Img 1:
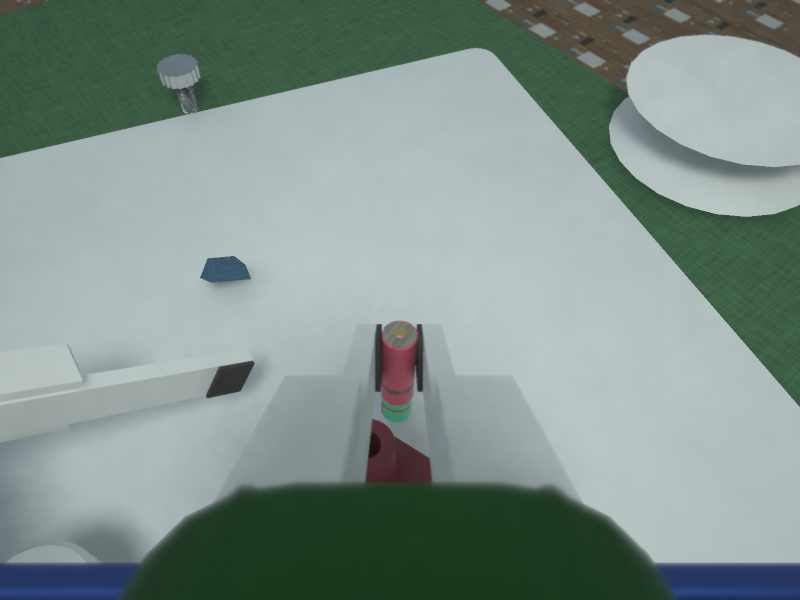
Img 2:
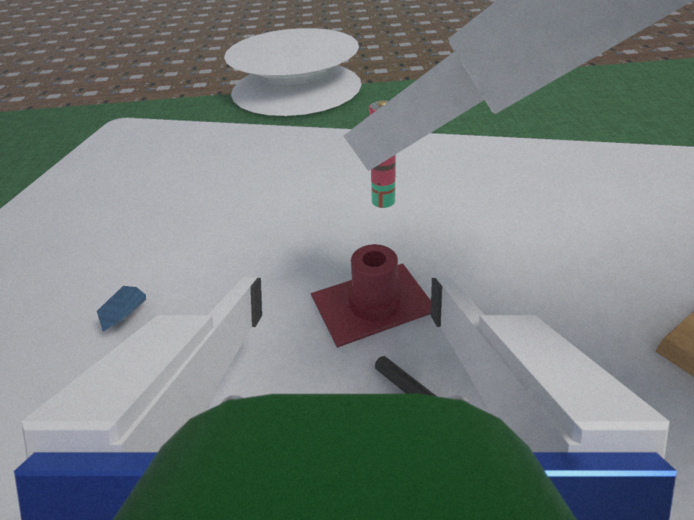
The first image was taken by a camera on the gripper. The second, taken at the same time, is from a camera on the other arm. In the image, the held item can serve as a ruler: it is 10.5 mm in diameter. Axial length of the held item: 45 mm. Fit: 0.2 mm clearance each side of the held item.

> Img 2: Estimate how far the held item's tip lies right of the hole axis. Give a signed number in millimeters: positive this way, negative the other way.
4.3
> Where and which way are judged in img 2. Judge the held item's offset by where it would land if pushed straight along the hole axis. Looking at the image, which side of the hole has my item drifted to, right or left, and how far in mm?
Right, 4.3 mm
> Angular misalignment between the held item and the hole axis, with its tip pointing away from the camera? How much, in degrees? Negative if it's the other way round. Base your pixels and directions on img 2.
-1.9
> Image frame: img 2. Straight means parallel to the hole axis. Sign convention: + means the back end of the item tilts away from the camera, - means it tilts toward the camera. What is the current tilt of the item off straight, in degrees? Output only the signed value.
+1.9
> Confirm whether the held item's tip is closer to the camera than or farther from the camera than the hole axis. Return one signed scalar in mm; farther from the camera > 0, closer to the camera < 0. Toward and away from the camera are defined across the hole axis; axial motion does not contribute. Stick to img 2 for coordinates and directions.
10.6
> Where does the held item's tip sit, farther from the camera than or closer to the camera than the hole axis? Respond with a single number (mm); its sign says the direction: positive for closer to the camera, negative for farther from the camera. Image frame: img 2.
-10.6
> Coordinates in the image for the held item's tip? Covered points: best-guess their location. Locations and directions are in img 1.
x=396, y=409
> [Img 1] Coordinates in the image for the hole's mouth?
x=366, y=444
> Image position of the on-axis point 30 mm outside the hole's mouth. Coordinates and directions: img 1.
x=362, y=406
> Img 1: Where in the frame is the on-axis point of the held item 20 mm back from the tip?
x=398, y=378
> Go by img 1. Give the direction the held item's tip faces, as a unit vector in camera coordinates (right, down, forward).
[-0.03, 0.62, 0.78]
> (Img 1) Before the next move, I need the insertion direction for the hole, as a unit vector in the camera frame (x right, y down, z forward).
[0.00, 0.60, 0.80]
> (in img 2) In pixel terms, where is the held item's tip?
x=383, y=201
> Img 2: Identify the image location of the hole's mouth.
x=374, y=258
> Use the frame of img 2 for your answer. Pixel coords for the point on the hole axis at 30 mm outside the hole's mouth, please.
x=373, y=205
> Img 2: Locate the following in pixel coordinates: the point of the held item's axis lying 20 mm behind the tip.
x=383, y=161
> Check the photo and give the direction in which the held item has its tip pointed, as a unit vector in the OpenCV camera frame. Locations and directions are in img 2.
[0.05, 0.76, 0.65]
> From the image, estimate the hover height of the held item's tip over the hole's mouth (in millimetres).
24.4
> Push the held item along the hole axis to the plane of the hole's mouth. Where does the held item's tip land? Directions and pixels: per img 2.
x=383, y=243
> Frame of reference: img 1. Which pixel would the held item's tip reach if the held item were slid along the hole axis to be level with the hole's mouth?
x=396, y=440
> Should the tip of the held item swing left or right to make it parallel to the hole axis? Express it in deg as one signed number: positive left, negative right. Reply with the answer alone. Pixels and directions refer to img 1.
-1.5
